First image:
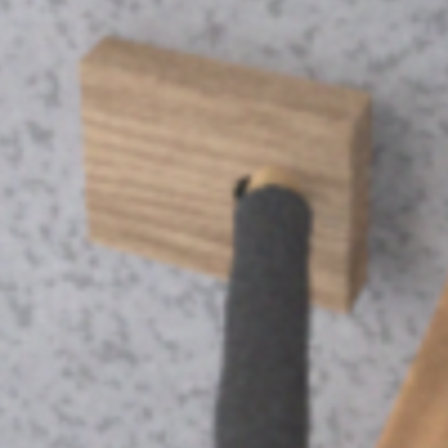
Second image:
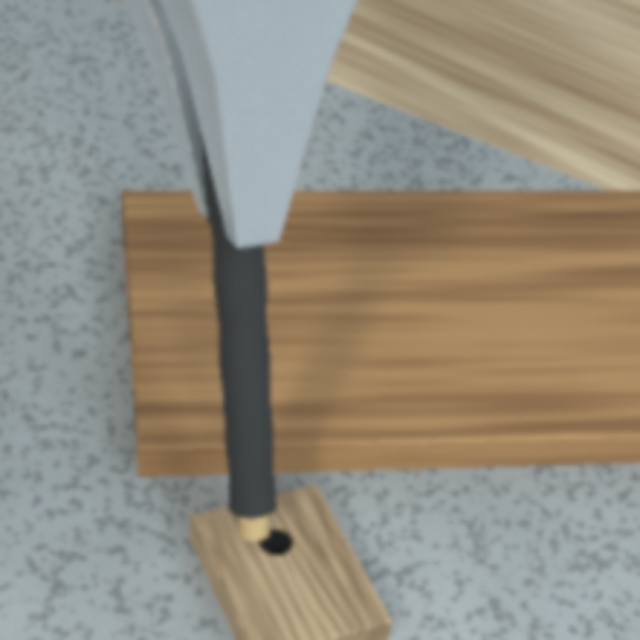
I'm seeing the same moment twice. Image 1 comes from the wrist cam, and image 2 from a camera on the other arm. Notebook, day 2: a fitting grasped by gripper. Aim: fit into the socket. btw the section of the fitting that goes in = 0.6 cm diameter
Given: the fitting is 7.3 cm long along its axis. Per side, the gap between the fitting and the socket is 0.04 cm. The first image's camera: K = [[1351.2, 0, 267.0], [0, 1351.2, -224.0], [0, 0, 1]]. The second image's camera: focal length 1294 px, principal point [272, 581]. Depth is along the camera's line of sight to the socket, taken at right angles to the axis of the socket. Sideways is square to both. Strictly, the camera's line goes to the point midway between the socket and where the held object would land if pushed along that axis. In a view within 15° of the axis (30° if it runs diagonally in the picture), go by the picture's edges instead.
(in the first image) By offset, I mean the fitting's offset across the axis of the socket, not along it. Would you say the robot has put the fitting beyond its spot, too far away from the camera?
No
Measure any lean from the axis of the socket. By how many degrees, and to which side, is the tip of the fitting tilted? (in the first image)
18° to the left
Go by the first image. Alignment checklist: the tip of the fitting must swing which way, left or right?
right
